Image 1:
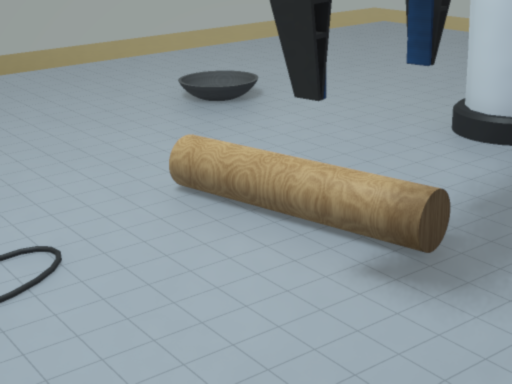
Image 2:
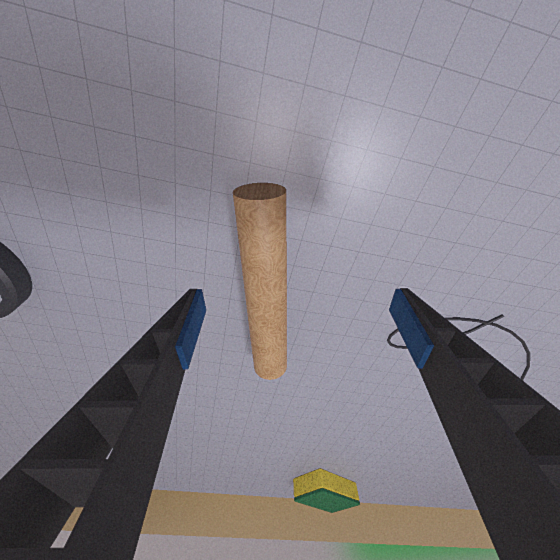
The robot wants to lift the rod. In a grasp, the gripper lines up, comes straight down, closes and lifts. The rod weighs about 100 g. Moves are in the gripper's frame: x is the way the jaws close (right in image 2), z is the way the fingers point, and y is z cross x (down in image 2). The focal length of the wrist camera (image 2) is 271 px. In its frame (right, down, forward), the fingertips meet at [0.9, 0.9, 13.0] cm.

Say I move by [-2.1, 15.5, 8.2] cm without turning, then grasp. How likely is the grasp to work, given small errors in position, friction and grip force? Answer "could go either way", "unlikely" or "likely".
likely
